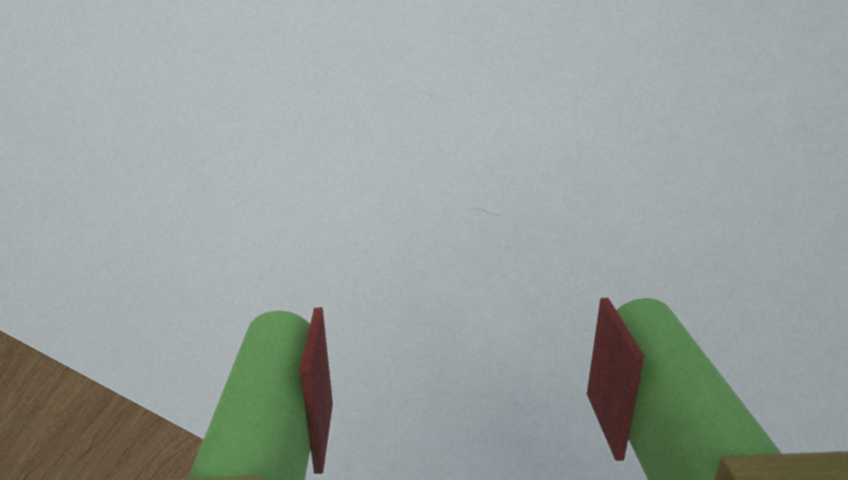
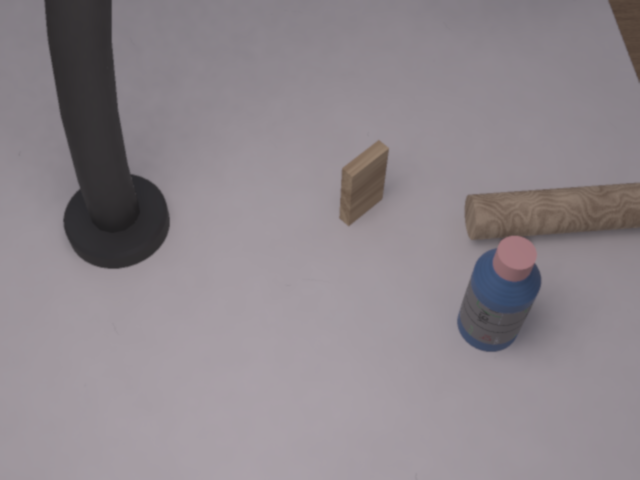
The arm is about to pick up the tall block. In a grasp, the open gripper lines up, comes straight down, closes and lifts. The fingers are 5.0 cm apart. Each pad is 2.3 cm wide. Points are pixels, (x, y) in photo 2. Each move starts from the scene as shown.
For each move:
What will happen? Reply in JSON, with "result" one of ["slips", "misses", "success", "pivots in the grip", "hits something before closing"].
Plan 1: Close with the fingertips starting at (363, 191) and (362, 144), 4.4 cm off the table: {"result": "hits something before closing"}
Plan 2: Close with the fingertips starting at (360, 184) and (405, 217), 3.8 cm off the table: {"result": "hits something before closing"}
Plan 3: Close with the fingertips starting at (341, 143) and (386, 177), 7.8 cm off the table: {"result": "misses"}
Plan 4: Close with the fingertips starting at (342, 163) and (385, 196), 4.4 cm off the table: {"result": "success"}
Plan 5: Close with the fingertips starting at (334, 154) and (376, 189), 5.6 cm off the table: {"result": "success"}
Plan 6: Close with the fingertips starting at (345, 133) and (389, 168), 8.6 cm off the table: {"result": "misses"}
